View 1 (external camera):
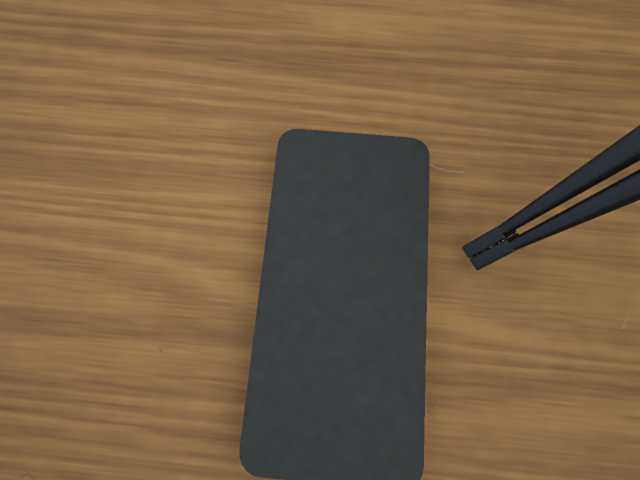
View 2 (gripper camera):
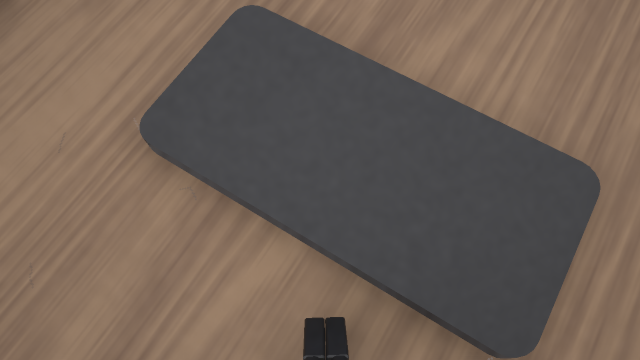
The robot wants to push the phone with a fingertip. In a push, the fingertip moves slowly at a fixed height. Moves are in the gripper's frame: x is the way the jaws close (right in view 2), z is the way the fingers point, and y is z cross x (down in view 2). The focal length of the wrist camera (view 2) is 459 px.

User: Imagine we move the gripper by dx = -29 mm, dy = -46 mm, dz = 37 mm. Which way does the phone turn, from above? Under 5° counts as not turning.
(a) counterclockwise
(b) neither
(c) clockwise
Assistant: c
